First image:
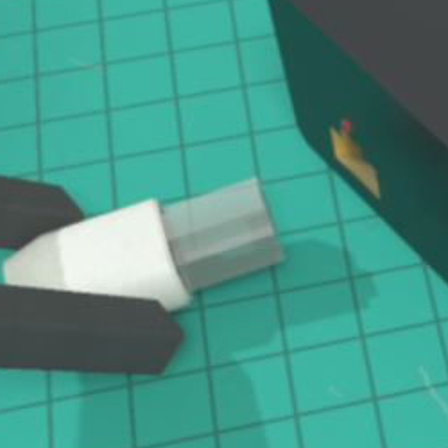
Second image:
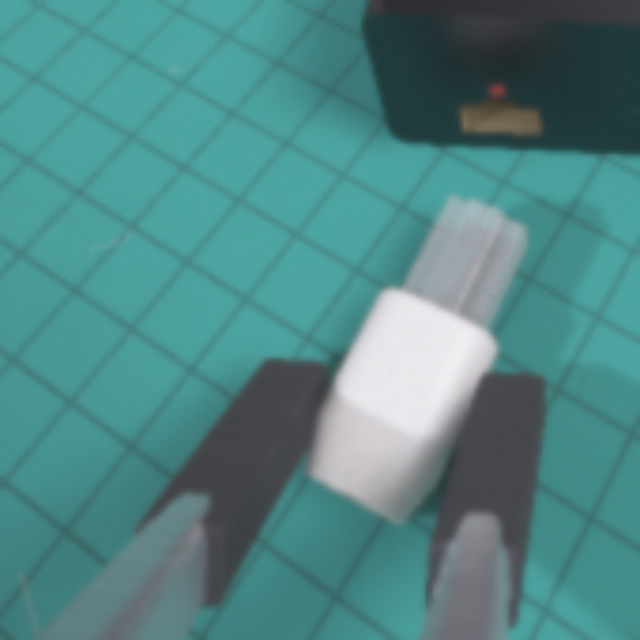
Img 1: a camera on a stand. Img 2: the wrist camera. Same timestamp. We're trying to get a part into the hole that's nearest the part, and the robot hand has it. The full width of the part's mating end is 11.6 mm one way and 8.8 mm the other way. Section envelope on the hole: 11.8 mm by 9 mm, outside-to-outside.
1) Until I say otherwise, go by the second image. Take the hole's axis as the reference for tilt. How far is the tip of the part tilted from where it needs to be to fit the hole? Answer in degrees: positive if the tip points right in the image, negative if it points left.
+19°
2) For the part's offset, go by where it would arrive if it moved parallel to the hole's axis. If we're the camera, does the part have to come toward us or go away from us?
toward us
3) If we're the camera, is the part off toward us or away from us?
away from us
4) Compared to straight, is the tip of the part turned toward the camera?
Yes
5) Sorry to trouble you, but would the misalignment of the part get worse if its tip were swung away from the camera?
No
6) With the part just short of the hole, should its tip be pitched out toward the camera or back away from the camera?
Back away from the camera
